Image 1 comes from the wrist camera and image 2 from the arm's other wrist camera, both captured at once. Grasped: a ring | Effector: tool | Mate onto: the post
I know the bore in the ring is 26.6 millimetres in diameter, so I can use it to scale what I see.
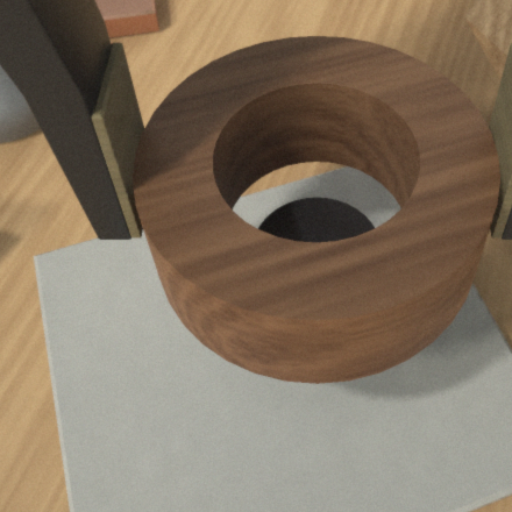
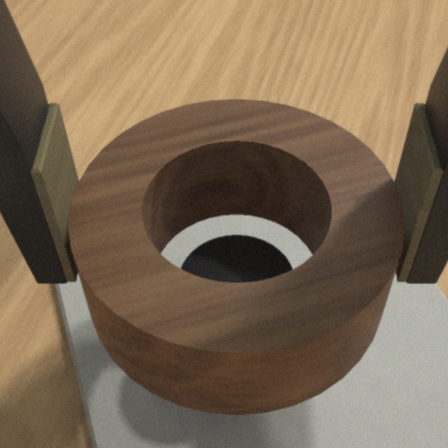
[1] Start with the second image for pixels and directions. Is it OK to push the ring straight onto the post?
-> Yes. It's lined up and straight, so guide it straight on.
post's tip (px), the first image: (316, 248)
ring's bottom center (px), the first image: (316, 231)
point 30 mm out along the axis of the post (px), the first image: (316, 106)
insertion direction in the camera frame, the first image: [0.00, 0.64, 0.77]
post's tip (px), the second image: (236, 280)
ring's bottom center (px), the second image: (236, 277)
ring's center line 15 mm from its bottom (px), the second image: (236, 215)
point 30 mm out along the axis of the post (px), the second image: (237, 146)
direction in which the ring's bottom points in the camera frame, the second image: [-0.01, 0.66, 0.75]
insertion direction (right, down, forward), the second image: [0.00, 0.65, 0.76]
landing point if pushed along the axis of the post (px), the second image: (236, 286)
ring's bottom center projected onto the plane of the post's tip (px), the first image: (316, 241)
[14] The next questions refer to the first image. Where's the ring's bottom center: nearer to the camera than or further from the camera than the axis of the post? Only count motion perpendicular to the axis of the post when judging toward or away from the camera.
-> further
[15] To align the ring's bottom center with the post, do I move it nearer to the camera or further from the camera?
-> nearer
